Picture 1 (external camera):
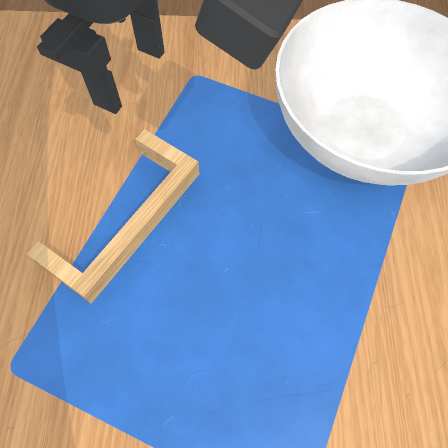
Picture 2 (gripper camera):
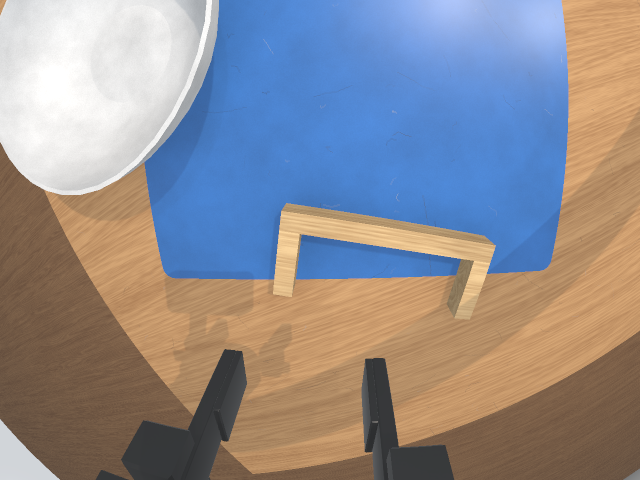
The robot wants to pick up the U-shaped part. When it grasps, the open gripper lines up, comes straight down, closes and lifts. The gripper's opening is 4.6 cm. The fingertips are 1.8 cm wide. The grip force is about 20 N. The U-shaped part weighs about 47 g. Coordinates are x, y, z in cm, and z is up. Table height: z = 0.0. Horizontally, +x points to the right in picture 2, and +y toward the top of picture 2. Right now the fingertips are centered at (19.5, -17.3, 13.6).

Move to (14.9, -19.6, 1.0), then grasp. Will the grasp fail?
Yes.
